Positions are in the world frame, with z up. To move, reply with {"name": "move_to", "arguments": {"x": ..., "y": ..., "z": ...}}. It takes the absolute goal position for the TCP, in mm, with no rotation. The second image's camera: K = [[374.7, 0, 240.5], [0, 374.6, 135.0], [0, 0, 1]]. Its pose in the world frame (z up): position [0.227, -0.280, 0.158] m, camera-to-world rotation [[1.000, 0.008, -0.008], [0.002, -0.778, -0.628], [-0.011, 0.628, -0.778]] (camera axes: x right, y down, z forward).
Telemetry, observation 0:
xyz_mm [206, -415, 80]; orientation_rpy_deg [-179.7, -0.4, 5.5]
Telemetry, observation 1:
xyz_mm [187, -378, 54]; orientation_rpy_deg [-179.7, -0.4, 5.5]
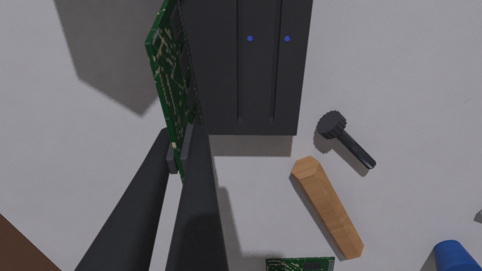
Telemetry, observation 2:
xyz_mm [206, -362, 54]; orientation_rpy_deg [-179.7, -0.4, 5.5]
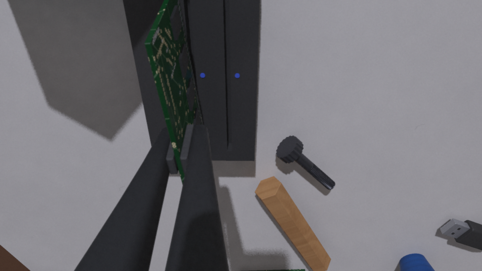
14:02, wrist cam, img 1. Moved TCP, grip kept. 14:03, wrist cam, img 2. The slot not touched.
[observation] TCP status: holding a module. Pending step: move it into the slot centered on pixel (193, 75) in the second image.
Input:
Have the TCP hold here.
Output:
{"name": "move_to", "arguments": {"x": 206, "y": -362, "z": 54}}

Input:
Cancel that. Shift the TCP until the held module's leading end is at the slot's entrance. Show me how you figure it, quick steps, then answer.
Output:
Now at [206, -362, 54]
Move by [0, 4, -2]
x: 206 + 0 = 206
y: -362 + 4 = -358
z: 54 - 2 = 52
Answer: {"name": "move_to", "arguments": {"x": 206, "y": -358, "z": 52}}

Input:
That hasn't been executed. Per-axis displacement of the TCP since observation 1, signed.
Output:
[19, 16, 0]
